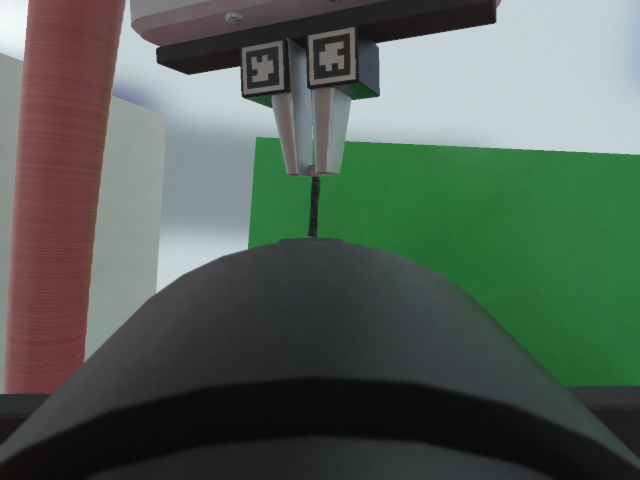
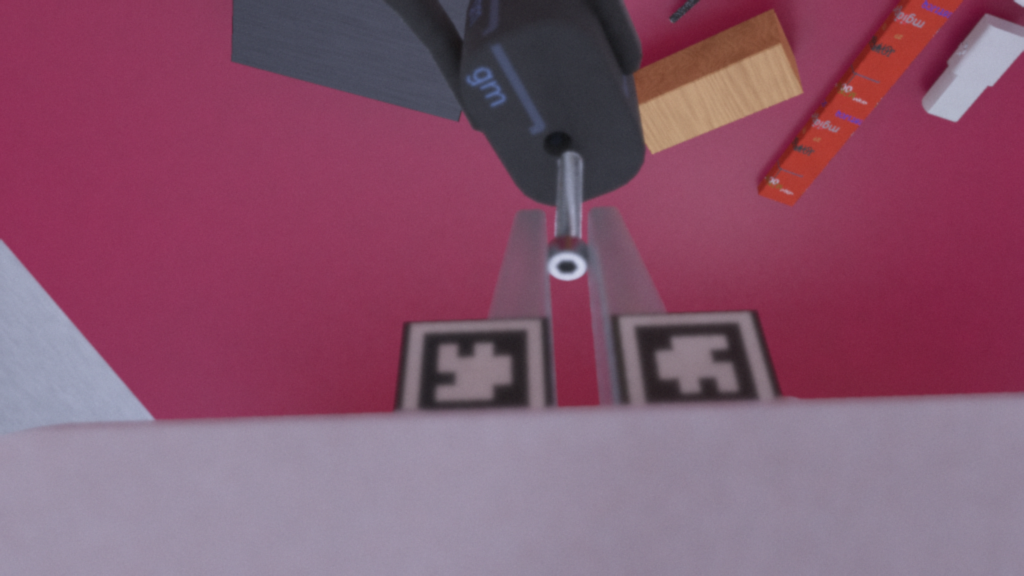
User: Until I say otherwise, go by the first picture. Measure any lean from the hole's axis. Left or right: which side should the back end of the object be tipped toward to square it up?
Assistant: Left
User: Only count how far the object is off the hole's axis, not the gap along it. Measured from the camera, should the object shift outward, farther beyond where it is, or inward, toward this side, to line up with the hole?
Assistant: Inward
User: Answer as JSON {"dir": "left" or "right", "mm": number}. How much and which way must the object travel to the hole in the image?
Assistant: {"dir": "right", "mm": 0.7}
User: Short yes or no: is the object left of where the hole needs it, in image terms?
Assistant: Yes
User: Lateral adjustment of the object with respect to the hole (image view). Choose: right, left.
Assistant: Right
